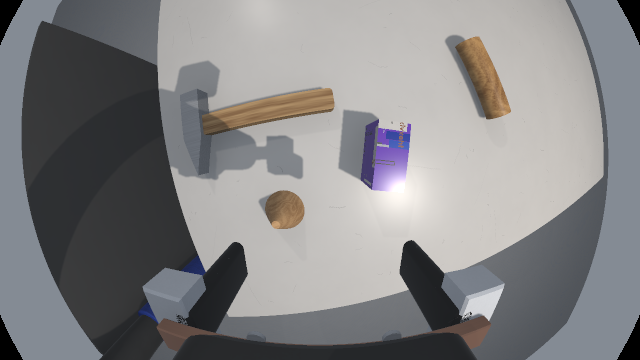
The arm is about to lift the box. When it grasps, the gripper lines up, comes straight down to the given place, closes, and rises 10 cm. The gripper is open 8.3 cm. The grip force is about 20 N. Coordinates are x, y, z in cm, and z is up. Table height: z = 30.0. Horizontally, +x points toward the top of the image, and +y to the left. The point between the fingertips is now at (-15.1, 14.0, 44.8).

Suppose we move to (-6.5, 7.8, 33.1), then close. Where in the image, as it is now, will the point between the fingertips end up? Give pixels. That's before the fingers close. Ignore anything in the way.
(383, 121)

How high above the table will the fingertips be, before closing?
3.1 cm

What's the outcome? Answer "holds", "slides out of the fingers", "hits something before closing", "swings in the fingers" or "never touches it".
holds
